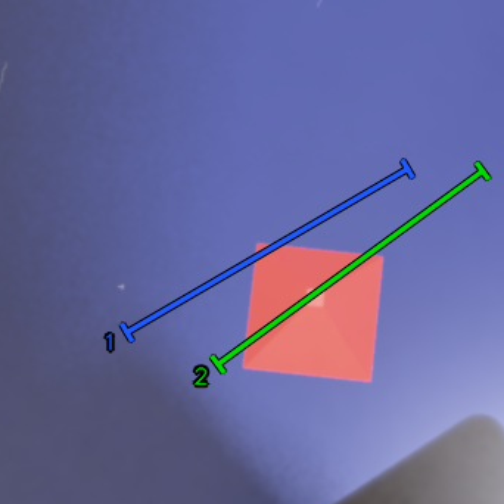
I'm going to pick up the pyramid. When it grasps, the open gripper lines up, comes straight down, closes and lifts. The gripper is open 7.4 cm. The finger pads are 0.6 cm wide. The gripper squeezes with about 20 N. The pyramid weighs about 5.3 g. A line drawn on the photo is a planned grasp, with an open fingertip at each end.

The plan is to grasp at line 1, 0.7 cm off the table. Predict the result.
The fingers miss it, and close on air.
